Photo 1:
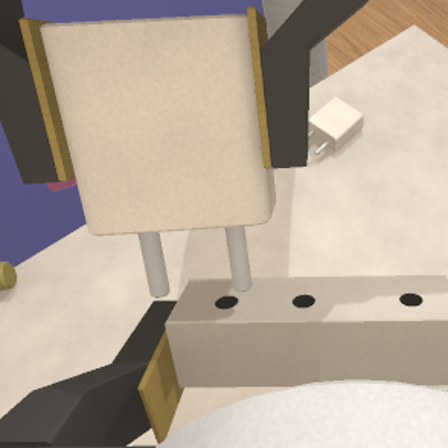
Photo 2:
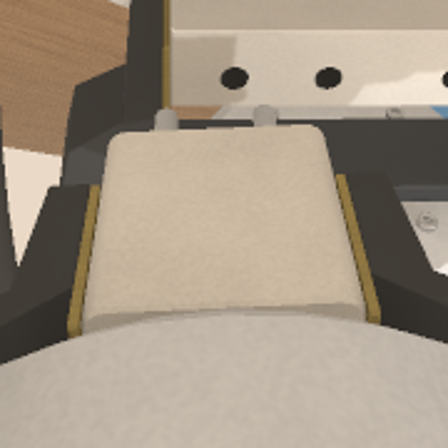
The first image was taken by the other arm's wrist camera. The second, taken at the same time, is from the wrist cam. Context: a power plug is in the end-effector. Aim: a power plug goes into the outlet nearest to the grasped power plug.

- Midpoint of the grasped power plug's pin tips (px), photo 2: (215, 114)
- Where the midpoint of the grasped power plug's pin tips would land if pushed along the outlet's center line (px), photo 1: (205, 312)
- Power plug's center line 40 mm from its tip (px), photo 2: (221, 262)
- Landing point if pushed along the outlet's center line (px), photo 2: (213, 94)

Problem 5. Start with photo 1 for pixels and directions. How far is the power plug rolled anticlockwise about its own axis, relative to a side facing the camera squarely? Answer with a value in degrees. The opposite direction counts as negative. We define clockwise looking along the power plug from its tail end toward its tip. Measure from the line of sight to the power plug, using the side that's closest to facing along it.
-16.5
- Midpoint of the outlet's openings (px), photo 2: (281, 78)

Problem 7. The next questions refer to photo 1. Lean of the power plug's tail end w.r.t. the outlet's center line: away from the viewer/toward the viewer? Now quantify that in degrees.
Away, 7.2°

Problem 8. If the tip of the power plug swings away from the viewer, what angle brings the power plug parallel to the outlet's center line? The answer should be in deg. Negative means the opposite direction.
7.2
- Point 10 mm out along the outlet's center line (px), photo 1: (261, 266)
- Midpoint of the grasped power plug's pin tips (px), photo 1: (201, 291)
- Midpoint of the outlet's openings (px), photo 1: (265, 301)
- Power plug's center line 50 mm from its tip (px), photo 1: (164, 63)
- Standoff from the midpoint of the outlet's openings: 6 mm
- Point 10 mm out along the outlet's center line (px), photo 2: (287, 111)

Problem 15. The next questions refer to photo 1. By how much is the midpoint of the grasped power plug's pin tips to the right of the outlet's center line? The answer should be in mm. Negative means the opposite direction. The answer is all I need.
-14

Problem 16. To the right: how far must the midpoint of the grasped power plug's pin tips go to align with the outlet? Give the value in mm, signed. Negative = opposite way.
14

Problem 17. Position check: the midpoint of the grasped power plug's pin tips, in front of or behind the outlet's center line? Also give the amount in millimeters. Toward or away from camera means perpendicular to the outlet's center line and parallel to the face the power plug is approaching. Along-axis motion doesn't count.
0 mm
